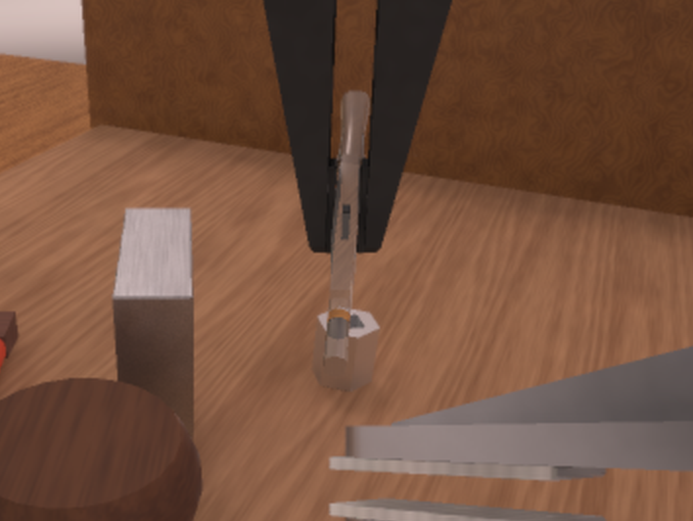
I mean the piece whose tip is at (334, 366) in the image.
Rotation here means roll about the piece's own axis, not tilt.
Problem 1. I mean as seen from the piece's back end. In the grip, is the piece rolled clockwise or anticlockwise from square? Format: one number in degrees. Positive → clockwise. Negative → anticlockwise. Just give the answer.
+0.1
